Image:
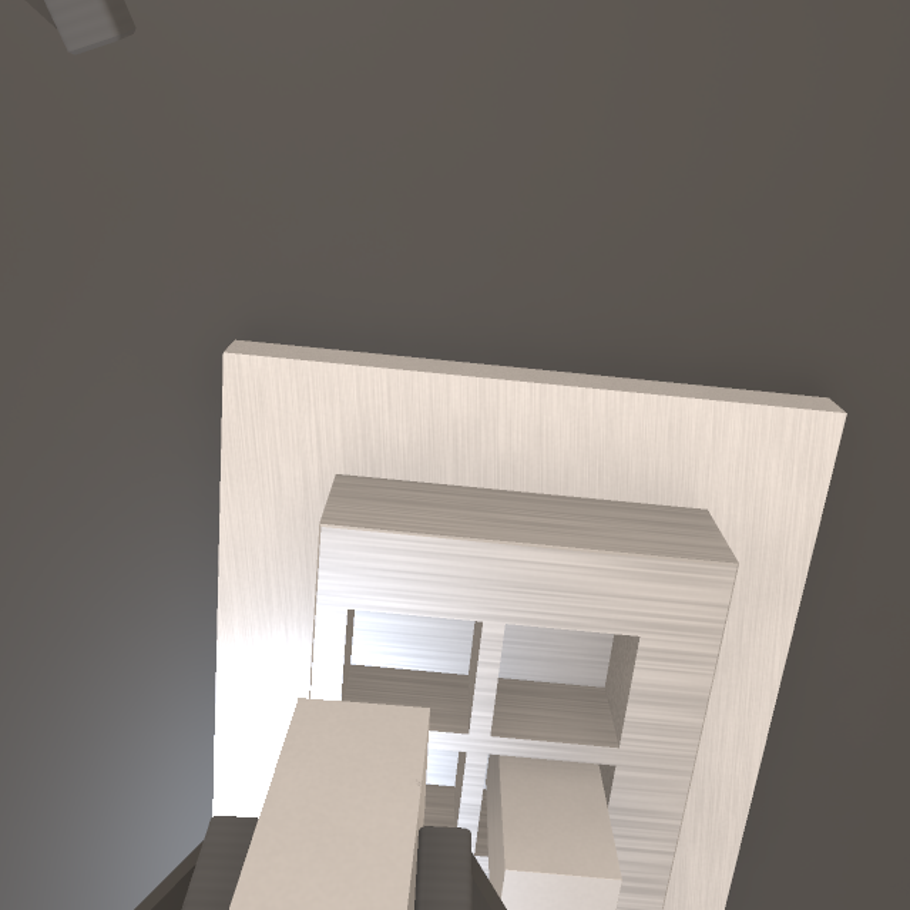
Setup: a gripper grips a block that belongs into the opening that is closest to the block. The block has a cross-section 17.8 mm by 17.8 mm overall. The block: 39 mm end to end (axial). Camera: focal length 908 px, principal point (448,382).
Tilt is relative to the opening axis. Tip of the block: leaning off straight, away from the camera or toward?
Toward
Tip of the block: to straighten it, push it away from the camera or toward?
Away
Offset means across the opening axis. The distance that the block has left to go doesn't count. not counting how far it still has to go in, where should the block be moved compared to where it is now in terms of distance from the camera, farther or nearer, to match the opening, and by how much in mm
farther, 5 mm
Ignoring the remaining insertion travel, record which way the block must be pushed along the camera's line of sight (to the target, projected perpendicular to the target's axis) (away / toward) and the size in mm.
Away, 5 mm
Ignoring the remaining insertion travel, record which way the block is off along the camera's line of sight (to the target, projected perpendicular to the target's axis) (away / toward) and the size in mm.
Toward, 5 mm
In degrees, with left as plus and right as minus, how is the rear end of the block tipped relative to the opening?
+2°
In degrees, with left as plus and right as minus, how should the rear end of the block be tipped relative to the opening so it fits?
-2°
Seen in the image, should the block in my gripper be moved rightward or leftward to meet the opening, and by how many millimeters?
Rightward, 6 mm
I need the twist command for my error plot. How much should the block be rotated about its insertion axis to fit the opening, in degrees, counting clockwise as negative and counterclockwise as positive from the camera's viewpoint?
-3°
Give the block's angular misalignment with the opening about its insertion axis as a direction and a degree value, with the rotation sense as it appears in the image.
anticlockwise 3 deg
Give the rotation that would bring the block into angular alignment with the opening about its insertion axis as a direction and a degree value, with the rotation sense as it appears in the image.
clockwise 3 deg
